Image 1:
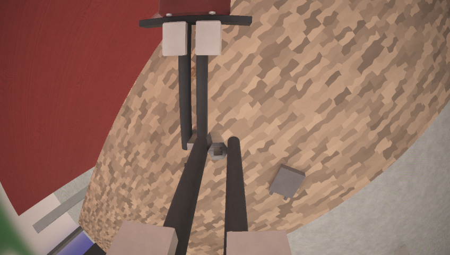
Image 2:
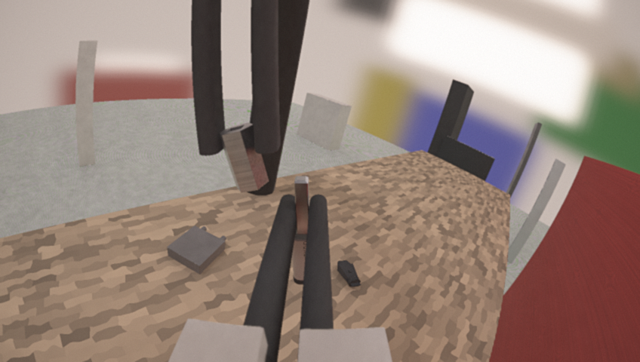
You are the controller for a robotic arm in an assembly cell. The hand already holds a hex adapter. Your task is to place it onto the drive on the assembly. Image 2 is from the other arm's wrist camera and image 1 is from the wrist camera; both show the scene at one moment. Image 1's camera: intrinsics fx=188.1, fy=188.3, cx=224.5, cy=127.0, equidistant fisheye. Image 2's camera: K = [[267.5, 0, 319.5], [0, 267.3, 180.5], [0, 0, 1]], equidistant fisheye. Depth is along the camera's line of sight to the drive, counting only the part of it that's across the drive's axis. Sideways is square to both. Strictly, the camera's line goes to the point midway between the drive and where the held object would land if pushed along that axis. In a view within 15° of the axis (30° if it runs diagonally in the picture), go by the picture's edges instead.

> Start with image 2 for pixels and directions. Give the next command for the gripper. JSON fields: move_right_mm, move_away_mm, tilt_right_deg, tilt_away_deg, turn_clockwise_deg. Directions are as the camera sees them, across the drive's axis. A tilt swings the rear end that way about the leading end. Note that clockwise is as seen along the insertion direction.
{"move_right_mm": 22.4, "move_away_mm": 5.4, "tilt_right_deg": 10, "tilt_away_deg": -2, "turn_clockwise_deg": 2}
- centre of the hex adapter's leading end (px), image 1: [214, 138]
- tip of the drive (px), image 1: [190, 147]
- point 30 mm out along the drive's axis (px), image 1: [182, 162]
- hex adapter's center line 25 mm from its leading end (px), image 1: [218, 150]
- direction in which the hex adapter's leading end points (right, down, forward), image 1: [-0.16, -0.28, 0.95]
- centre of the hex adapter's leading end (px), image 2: [252, 184]
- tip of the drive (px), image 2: [301, 177]
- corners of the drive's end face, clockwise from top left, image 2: [296, 175], [307, 175], [306, 180], [295, 180]
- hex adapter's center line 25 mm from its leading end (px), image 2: [236, 130]
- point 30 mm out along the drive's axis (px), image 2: [299, 114]
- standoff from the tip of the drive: 1.5 mm
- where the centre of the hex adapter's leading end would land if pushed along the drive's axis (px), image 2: [252, 187]
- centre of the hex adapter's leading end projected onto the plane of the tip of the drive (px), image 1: [214, 138]
